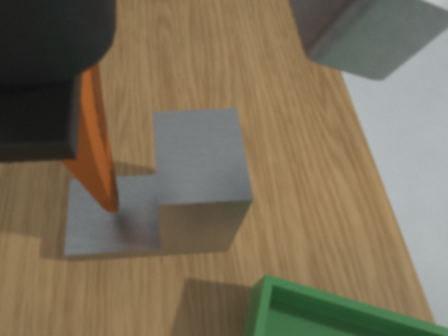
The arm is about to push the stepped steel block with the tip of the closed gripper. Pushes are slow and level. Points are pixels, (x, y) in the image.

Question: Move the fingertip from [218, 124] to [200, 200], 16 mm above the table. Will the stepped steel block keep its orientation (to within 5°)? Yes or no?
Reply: No
